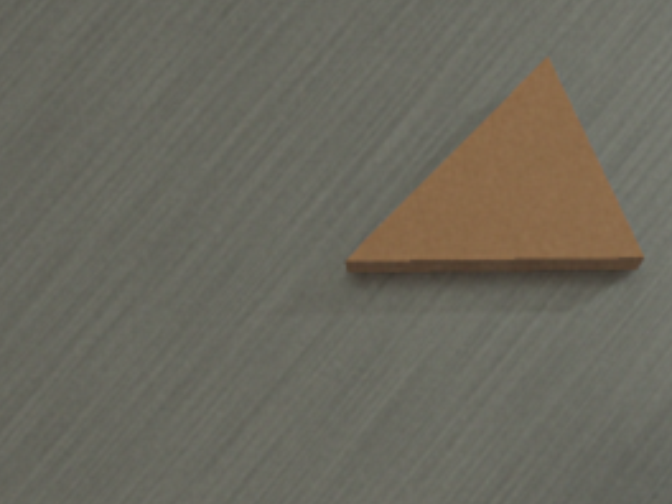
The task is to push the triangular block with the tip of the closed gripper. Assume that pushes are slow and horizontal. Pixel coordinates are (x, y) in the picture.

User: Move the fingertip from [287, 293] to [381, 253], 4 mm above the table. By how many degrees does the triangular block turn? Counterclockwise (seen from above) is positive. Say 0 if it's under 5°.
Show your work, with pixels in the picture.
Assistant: In the picture, it goes mostly right.
The center of mass is at [511, 197].
The push's line passes through the center of mass.
Pushing right, through the center of mass, slides it with almost no turn.
Answer: 0
